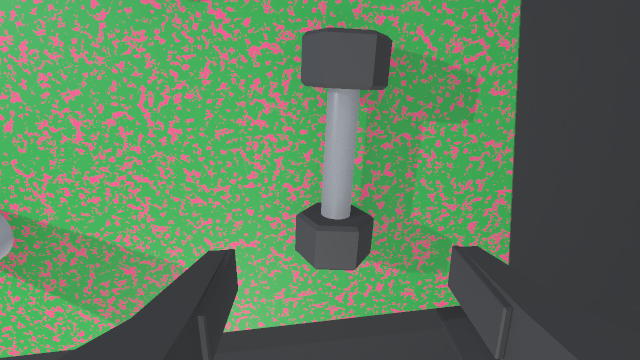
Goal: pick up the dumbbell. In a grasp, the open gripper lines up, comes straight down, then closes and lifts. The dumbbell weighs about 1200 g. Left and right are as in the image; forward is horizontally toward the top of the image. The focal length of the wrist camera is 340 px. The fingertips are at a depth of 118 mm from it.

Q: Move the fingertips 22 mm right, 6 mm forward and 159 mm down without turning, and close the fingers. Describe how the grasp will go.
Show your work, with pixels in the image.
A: Open fingertips: [307, 153] and [400, 152]
Their height above the table: 25 mm
Way in: clear.
The fingers overlap it by 15 mm from their tips.
Width at the pads: 23 mm
Once gripped, the pads press on it head-on.
Weight: about 1200 g
Center of mass: [339, 154], 0 mm horizontally from the middle of where it's gripped
The pads can hold that.
Answer: It's held firmly, and lifts cleanly.
